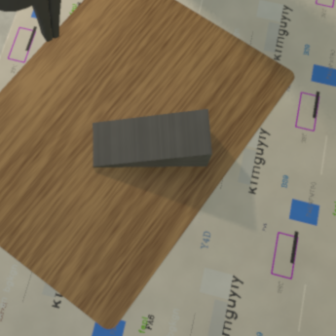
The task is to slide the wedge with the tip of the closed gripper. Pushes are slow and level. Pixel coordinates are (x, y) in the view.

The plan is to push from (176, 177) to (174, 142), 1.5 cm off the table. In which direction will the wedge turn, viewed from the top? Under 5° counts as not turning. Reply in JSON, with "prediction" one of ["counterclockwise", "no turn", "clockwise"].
{"prediction": "counterclockwise"}
